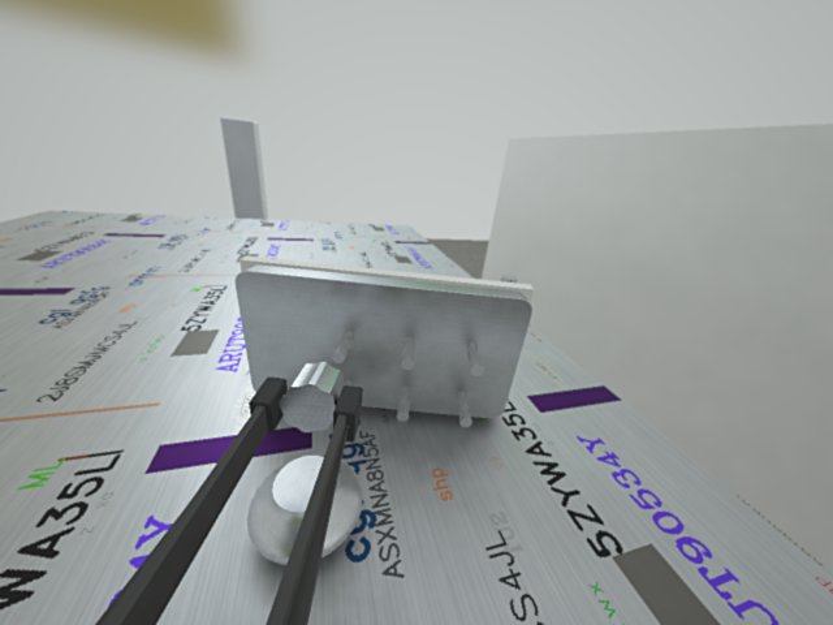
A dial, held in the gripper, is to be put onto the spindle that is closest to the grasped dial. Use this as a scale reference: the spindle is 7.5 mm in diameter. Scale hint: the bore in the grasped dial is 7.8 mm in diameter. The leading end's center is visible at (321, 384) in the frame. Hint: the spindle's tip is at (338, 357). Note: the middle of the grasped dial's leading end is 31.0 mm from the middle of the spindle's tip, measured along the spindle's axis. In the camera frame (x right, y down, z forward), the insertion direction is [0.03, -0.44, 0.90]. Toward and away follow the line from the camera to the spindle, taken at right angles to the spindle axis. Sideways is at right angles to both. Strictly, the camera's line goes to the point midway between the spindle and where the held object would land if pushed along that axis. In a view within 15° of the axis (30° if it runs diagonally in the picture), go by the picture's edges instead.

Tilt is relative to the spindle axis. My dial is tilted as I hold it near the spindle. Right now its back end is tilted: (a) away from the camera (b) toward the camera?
b
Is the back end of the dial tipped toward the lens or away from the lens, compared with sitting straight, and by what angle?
Toward the lens, 6°
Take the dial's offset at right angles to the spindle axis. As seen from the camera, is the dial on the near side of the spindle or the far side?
near
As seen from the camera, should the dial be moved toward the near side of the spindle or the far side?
far
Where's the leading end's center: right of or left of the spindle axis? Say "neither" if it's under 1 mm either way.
left
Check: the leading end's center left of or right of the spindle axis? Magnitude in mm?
left, 2 mm
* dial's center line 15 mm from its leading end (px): (311, 403)
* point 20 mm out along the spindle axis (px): (328, 379)
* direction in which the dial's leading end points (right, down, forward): [-0.01, -0.34, 0.94]
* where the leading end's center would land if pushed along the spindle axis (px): (337, 349)
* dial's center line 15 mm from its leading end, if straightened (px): (310, 405)
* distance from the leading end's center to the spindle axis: 6 mm
